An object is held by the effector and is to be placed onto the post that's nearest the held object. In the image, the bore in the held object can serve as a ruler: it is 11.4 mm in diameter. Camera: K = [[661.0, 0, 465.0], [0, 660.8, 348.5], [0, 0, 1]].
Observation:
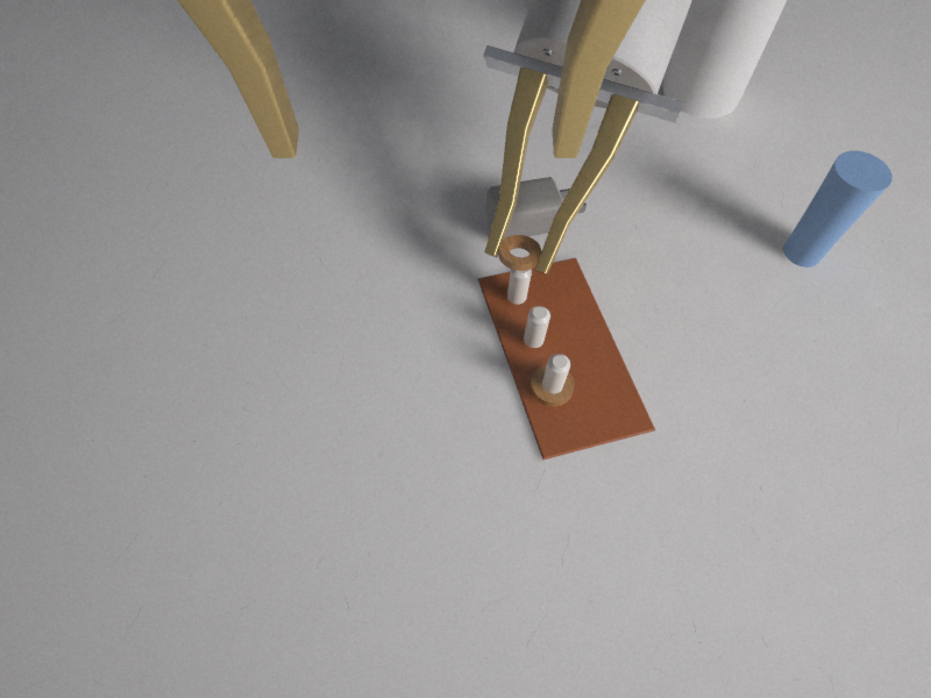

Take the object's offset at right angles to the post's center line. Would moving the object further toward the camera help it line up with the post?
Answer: Yes

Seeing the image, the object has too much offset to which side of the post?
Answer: The left

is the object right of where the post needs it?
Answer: no

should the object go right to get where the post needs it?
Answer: yes

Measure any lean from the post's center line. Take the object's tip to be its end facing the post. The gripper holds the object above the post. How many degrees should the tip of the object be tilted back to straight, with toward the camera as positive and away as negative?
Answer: -7.0°

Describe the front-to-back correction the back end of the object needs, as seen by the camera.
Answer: Leaning toward the camera
